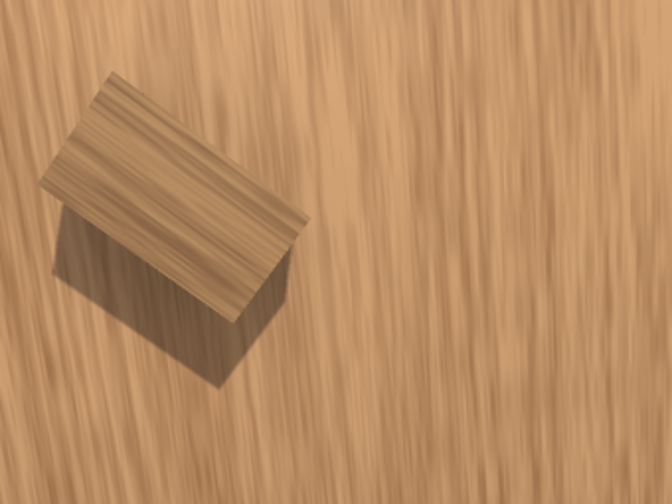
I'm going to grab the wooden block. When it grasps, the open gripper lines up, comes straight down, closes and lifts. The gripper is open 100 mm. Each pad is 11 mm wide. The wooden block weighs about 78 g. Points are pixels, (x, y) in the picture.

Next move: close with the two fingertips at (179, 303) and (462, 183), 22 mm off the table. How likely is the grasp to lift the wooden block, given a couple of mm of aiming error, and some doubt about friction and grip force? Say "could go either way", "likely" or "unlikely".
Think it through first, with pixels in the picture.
Way in: clear.
The fingers overlap it by 23 mm from their tips.
They meet a corner or a slope.
That's too steep for friction to hold.
Answer: unlikely
